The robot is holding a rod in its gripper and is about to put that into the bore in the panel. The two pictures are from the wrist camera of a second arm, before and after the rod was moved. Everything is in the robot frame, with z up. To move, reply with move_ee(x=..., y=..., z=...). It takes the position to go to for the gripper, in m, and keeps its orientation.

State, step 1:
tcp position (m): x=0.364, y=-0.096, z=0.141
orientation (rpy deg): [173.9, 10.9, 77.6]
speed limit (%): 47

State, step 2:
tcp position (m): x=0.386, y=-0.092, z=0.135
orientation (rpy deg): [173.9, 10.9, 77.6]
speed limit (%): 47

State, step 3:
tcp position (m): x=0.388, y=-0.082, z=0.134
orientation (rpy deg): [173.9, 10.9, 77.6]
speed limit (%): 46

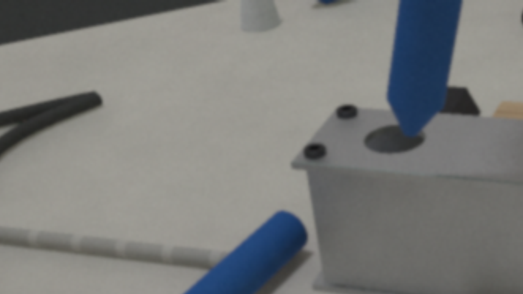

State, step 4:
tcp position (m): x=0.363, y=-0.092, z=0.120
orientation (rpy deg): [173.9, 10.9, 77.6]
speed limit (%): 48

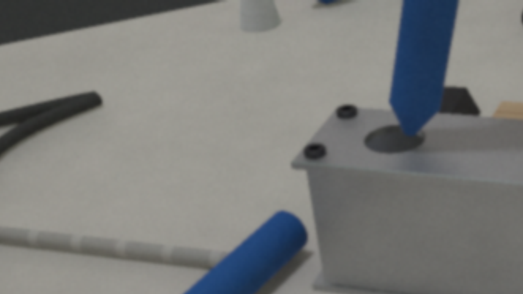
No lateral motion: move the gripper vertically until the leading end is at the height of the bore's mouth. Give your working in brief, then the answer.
Now at x=0.363, y=-0.092, z=0.120
Move by x=0.000, y=0.000, z=-0.002
x: 0.363 + 0.000 = 0.363
y: -0.092 + 0.000 = -0.092
z: 0.120 - 0.002 = 0.118
Answer: move_ee(x=0.363, y=-0.092, z=0.118)

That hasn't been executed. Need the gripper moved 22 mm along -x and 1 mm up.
move_ee(x=0.341, y=-0.092, z=0.121)

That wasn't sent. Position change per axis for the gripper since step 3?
x=-0.025, y=-0.010, z=-0.014
